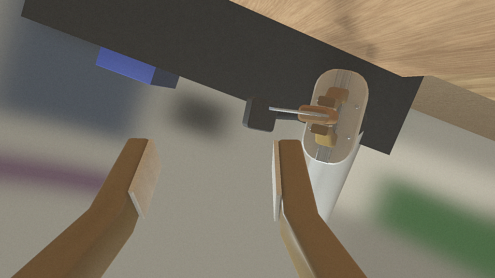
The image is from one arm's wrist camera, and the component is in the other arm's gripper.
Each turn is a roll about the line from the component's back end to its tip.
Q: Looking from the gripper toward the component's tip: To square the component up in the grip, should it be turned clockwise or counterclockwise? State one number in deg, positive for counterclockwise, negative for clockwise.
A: 6
